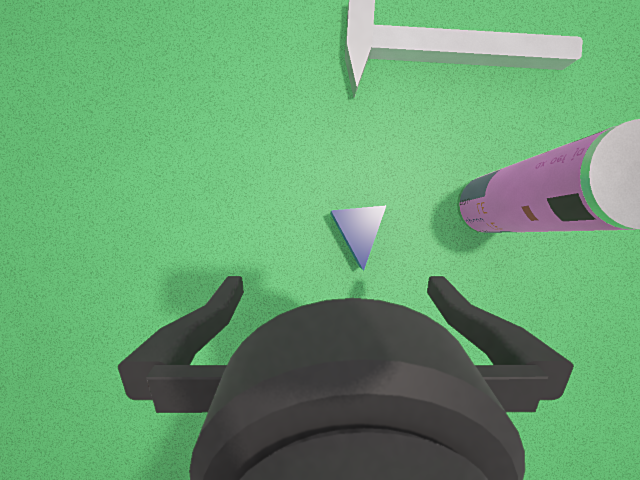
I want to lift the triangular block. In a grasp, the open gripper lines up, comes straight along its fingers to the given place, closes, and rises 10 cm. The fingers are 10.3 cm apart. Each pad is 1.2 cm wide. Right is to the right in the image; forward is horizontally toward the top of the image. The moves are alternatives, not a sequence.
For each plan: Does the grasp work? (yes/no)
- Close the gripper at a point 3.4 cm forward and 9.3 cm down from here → yes
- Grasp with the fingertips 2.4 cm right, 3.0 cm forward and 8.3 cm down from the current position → no
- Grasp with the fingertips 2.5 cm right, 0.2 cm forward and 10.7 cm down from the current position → yes
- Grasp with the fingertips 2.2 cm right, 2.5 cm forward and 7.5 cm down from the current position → no
